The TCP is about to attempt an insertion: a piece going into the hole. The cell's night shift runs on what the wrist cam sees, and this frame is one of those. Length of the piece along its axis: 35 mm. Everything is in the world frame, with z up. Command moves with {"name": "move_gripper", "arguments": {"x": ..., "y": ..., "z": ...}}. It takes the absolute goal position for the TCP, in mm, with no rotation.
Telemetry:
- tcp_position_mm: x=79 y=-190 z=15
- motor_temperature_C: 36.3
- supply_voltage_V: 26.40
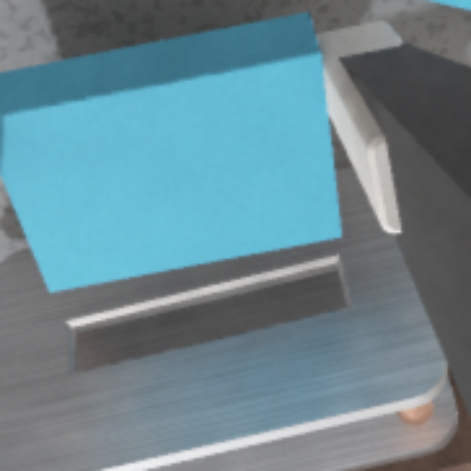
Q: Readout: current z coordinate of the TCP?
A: 15 mm

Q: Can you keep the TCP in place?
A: {"name": "move_gripper", "arguments": {"x": 79, "y": -190, "z": 15}}
